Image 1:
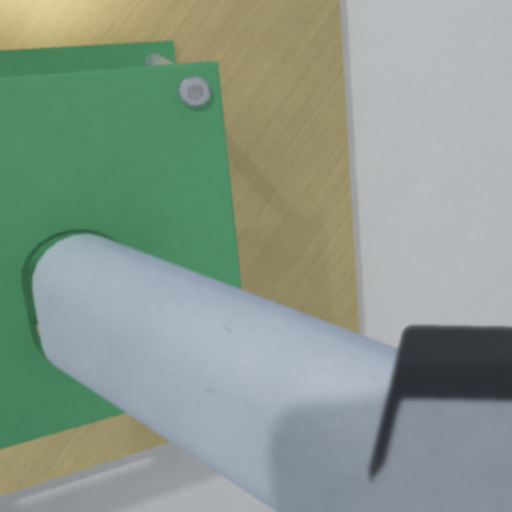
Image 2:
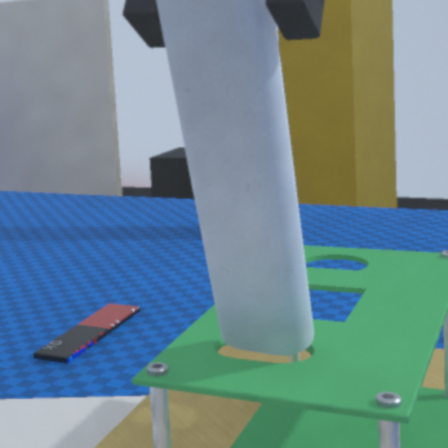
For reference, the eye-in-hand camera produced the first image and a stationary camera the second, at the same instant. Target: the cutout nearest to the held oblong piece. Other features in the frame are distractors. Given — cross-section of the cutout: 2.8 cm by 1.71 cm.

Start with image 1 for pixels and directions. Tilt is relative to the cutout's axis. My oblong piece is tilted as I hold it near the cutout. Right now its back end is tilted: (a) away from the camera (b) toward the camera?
b
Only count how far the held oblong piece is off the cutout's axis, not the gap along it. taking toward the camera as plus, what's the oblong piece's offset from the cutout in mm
+1.3 mm
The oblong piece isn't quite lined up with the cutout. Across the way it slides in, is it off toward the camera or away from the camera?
toward
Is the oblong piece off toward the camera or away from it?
toward
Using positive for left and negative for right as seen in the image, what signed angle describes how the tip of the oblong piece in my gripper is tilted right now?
22°
